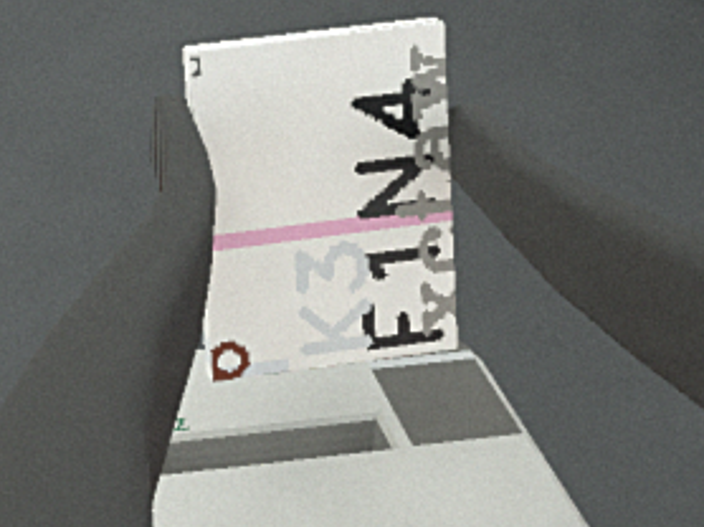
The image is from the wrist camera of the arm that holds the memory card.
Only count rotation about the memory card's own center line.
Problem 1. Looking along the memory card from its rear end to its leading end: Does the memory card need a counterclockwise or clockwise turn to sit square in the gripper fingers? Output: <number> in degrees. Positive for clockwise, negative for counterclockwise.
9
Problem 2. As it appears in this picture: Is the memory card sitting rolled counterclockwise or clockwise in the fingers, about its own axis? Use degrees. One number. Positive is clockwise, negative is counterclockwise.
-9
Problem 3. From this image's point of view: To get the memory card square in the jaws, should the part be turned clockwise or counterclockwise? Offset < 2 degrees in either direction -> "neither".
clockwise
